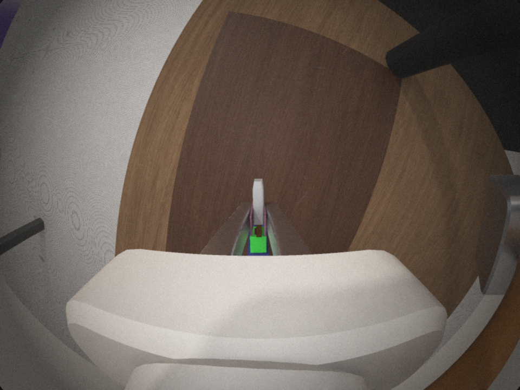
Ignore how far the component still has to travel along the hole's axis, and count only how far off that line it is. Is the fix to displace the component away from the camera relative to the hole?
Yes

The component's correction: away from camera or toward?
Away from the camera.

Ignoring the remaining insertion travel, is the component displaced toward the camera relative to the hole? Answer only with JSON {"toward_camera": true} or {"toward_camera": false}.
{"toward_camera": true}
